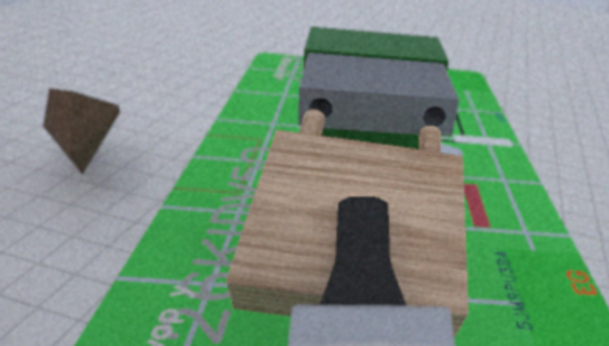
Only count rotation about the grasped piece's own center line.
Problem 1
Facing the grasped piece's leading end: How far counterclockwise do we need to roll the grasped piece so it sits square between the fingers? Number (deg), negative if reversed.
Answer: -3
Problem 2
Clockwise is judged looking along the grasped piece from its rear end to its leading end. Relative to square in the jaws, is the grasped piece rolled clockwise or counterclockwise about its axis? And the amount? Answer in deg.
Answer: 3 degrees clockwise
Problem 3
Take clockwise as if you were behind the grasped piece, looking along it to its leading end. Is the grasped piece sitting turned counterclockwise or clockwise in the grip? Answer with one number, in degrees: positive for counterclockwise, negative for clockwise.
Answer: -3
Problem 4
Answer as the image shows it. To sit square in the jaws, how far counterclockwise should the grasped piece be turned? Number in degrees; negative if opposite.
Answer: 3
